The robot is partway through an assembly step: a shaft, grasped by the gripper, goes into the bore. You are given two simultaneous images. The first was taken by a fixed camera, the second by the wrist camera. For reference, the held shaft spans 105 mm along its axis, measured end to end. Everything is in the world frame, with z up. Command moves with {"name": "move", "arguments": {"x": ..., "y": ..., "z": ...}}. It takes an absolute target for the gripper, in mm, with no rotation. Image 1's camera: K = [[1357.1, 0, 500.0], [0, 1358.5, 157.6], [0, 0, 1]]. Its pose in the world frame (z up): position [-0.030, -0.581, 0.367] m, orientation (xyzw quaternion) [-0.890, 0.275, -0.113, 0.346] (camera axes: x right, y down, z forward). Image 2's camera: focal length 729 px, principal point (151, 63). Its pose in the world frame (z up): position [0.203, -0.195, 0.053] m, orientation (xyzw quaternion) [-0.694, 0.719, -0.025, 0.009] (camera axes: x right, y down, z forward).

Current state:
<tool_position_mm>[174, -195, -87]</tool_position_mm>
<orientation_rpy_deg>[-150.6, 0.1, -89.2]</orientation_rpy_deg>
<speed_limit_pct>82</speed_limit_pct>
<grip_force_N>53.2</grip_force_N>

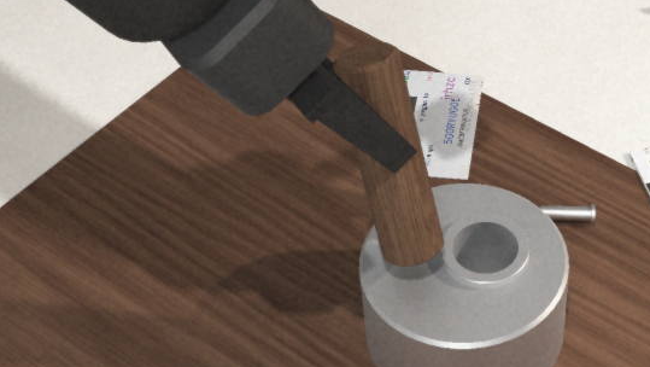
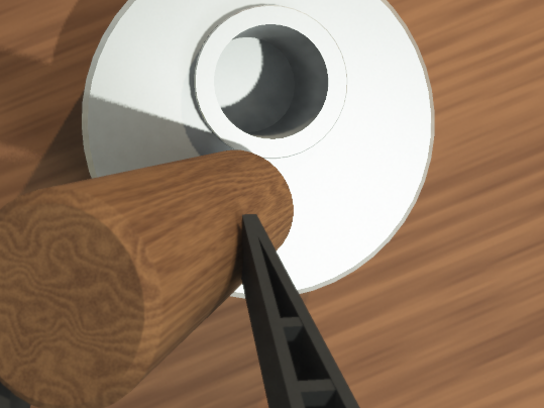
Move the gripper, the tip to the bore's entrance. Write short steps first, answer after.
Now at [174, -195, -87]
Move by [33, -12, -8]
x: 174 + 33 = 207
y: -195 - 12 = -207
z: -87 - 8 = -95
Answer: {"name": "move", "arguments": {"x": 207, "y": -207, "z": -95}}

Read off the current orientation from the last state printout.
[-150.6, 0.1, -89.2]

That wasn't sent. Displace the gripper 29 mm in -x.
{"name": "move", "arguments": {"x": 145, "y": -195, "z": -87}}
